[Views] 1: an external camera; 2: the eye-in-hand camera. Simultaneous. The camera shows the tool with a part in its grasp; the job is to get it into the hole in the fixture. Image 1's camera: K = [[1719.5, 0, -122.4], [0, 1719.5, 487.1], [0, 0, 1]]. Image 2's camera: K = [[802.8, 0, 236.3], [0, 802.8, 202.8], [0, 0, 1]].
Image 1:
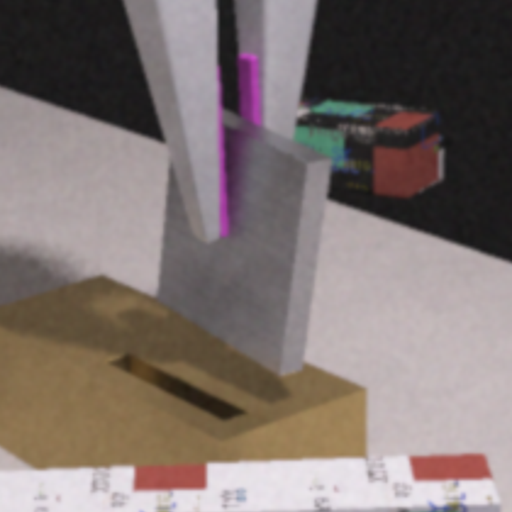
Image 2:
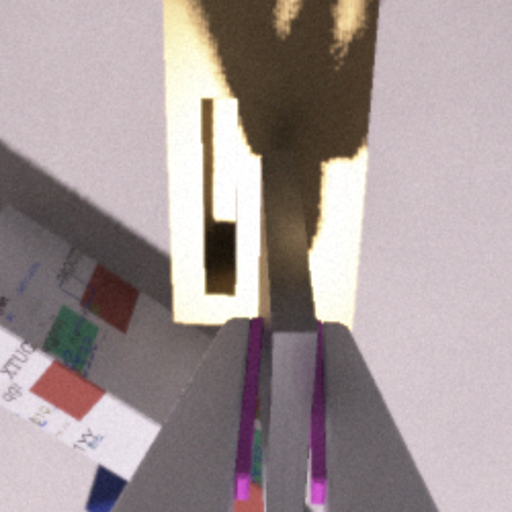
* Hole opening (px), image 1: [174, 384]
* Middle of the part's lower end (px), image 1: [226, 334]
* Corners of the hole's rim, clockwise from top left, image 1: [106, 360], [129, 353], [249, 411], [224, 420]
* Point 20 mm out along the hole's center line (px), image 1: [170, 307]
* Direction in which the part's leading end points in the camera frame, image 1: [0.00, 0.87, 0.50]
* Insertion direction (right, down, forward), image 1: [0.13, 0.89, 0.44]
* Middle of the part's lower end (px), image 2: [274, 248]
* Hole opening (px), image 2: [219, 203]
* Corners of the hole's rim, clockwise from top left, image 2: [202, 99], [236, 100], [235, 295], [205, 294]
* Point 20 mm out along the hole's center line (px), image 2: [209, 249]
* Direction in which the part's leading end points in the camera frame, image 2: [-0.01, -0.56, 0.83]
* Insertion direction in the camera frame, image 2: [0.08, -0.46, 0.89]
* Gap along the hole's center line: 10.8 mm
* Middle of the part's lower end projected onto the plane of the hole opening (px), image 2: [276, 223]
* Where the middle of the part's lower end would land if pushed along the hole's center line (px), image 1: [228, 375]
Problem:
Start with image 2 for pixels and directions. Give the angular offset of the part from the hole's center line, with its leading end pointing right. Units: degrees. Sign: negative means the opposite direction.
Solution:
-6
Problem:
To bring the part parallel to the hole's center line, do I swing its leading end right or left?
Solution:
Right
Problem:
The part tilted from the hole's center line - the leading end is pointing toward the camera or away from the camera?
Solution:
Toward
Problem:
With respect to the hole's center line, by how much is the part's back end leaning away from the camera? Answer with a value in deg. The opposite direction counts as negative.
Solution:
6
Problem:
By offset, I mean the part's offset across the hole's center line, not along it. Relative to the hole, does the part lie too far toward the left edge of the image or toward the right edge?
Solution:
It lies too far toward the right edge.
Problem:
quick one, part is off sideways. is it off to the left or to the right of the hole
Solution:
to the right
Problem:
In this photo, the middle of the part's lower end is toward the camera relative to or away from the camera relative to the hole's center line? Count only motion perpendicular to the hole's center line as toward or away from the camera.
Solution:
Away
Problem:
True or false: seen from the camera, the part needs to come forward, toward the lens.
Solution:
True
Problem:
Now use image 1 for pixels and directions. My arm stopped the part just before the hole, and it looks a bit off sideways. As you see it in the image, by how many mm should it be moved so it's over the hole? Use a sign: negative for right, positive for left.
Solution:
+12.8 mm
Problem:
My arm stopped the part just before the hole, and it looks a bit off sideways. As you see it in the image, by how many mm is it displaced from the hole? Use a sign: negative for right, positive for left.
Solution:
-12.8 mm
